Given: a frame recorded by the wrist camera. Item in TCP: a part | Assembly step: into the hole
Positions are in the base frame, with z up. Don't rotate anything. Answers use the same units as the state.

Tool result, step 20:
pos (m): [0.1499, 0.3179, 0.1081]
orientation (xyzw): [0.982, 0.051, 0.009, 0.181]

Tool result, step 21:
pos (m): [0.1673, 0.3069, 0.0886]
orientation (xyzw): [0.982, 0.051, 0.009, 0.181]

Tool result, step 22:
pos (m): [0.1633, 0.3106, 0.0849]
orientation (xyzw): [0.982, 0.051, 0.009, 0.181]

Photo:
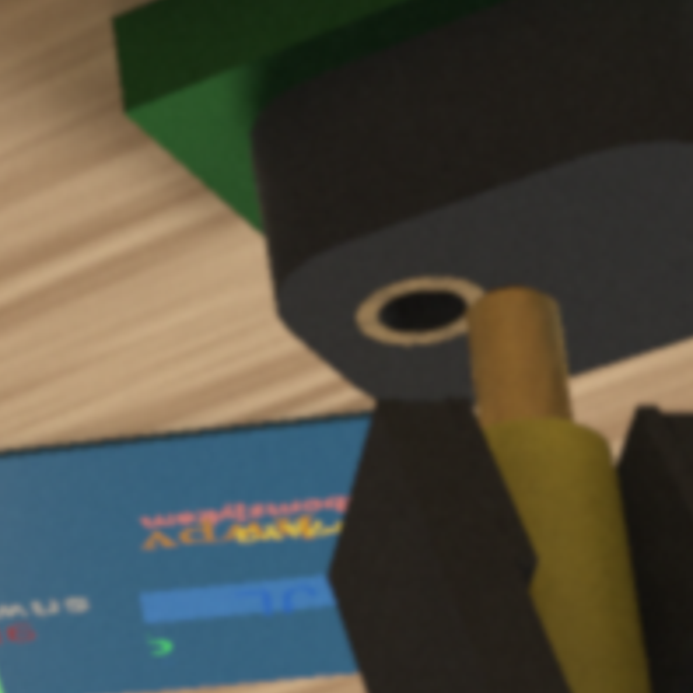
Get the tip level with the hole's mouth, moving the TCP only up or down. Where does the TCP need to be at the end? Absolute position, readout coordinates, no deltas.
[0.1633, 0.3106, 0.0775]
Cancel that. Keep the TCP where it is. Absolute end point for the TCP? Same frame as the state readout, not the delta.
[0.1633, 0.3106, 0.0849]
